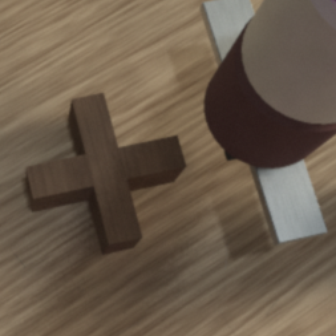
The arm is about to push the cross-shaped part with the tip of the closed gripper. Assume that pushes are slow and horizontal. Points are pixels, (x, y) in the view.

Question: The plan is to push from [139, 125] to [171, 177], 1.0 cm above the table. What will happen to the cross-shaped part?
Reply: It slides, and turns clockwise by about 30° (seen from above).
